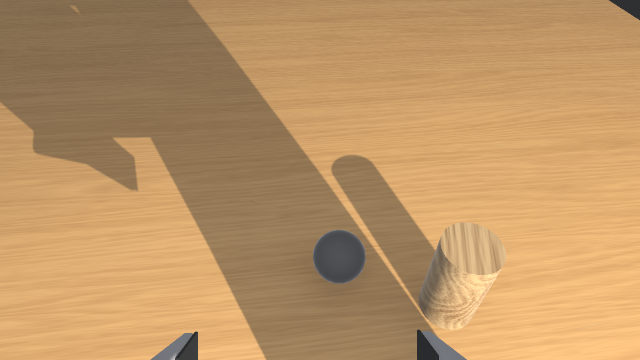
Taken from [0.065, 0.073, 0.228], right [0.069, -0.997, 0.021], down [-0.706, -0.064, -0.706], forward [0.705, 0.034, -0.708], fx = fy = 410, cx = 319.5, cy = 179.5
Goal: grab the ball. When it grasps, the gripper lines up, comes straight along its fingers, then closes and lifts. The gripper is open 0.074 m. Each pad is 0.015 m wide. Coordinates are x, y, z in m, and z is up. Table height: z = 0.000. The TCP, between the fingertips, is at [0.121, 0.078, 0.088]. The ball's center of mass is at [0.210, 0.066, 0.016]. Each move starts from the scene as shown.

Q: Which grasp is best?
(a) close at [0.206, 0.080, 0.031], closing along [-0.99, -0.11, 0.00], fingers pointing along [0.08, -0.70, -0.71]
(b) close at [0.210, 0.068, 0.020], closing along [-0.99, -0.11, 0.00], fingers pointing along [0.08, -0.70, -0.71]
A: (b)

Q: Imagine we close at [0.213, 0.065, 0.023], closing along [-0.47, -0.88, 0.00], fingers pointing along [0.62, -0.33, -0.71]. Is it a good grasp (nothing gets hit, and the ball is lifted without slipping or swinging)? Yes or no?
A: Yes

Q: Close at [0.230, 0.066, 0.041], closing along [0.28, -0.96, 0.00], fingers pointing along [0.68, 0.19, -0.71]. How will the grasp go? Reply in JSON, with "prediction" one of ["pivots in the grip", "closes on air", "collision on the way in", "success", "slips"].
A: {"prediction": "closes on air"}
